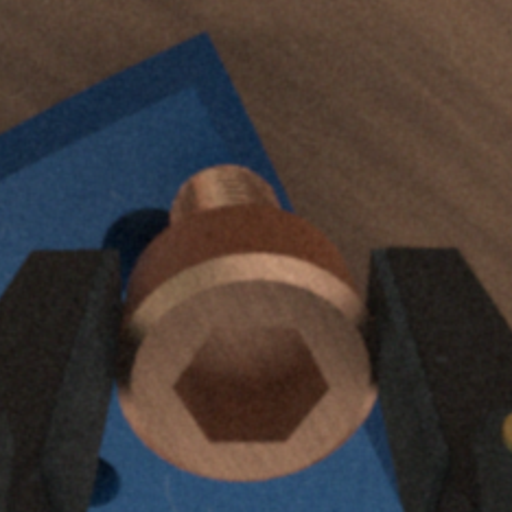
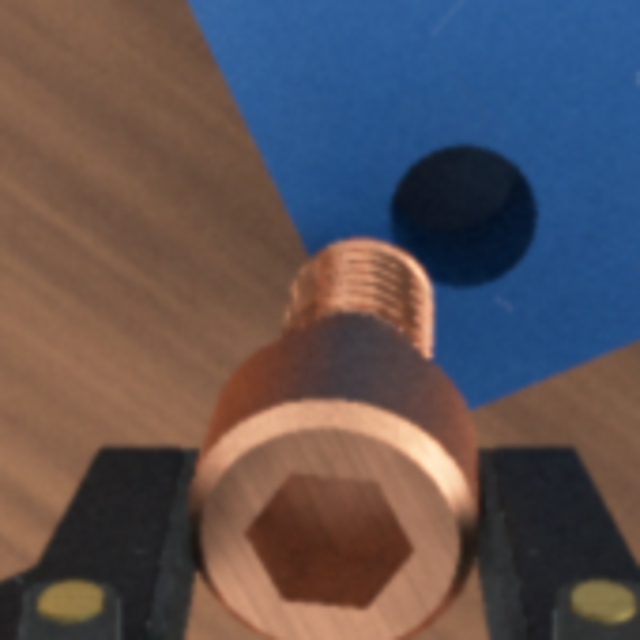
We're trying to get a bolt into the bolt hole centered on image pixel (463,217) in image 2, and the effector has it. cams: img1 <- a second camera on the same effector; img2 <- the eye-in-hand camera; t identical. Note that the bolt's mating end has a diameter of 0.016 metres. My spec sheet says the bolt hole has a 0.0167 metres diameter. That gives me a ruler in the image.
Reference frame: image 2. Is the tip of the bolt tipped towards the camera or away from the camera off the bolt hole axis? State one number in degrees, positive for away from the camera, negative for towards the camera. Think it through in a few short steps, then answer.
If it were straight, the bolt would be seen about 21° from end-on
It's seen about 27° from end-on
Its rear end leans 27 - 21 = 6° away from the camera, so its tip points towards the camera
Final answer: -6
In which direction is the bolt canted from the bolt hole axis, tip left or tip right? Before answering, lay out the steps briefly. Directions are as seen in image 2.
Tip at (362, 300)
30 mm back along its center line: (342, 446)
If it were straight, that would be at (367, 416)
The difference has a component of 29.6 px left
At about 10.82 px/mm, that's 29.6 / 10.82 = 2.7 mm
Its rear end leans asin(2.7 / 30) = 5° that way, so its tip points right
Final answer: right
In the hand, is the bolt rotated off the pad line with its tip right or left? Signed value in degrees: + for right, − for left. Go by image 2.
4
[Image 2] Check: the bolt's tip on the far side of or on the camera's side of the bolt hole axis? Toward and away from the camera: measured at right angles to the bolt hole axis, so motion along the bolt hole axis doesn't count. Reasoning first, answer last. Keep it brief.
Image 2: tip at (362, 300), bolt hole at (463, 217)
Image 1: tip at (225, 215), bolt hole at (153, 256)
Let g be the gap along the axis, d the offset away from image 2's camera, and s the offset to the right in image 2
s ≈ -12.4 mm
In image 2 it looks 6.2 mm out along the axis: 0.31 g + 0.94 d + 0.11 s = 6.2
In image 1 it looks -7.9 mm out along the axis: 0.5 g - 0.8 d + 0.34 s = -7.9
Solving: g = 3.6 mm, d = 6.9 mm
Final answer: far side
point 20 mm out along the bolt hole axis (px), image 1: (138, 330)
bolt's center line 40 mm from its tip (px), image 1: (247, 359)
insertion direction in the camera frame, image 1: [0.00, -0.56, 0.83]
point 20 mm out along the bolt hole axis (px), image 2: (479, 278)
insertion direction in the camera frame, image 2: [0.00, -0.19, 0.98]
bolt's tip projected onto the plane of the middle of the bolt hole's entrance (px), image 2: (362, 289)
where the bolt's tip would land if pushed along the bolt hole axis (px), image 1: (225, 205)
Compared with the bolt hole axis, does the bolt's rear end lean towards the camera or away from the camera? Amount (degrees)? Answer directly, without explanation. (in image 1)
towards, 6 degrees
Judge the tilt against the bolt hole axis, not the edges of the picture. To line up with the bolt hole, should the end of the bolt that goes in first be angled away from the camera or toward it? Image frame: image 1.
toward
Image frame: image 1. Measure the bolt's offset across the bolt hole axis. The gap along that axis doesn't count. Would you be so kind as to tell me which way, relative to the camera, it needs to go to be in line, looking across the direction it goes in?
Away from the camera
